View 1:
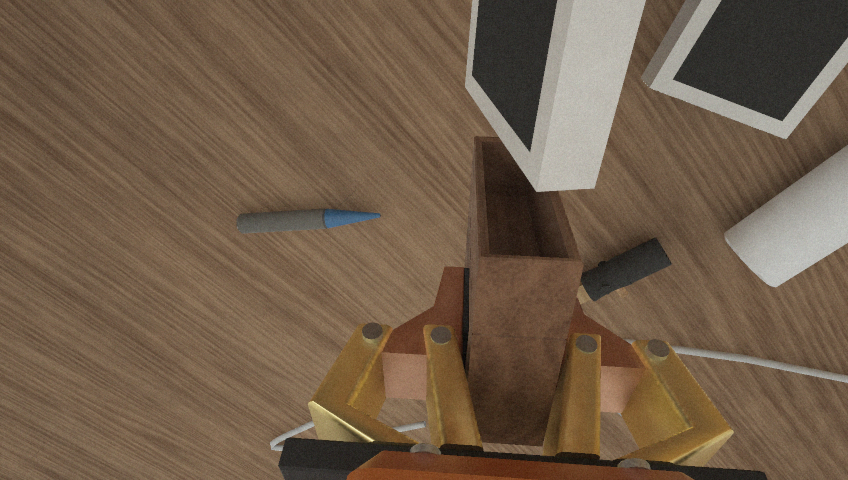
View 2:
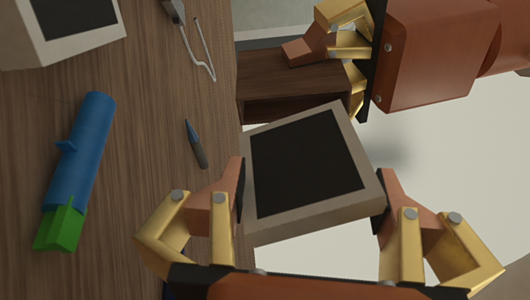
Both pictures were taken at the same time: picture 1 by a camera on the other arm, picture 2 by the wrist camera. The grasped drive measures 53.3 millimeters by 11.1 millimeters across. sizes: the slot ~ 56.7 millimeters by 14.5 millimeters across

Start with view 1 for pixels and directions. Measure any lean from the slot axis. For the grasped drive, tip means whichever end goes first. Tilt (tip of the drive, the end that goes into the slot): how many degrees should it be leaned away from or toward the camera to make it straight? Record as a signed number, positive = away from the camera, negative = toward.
-4°

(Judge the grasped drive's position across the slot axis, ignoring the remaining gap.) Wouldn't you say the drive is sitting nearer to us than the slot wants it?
No

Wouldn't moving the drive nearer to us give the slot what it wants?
Yes

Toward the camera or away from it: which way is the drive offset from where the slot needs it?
Away

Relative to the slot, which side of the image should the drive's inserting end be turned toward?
Right

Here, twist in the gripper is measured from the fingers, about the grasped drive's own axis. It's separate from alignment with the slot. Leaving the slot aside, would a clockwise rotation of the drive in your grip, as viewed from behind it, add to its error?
No

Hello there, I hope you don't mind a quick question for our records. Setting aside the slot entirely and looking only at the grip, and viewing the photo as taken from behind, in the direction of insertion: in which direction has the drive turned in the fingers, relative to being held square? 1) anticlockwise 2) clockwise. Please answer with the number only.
1

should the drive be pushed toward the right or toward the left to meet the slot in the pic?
toward the right

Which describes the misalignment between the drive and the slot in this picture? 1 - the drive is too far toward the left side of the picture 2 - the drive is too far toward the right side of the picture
1

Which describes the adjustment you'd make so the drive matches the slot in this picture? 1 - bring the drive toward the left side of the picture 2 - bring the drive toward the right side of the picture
2

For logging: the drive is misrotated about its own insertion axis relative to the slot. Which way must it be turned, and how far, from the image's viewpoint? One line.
clockwise 14 degrees
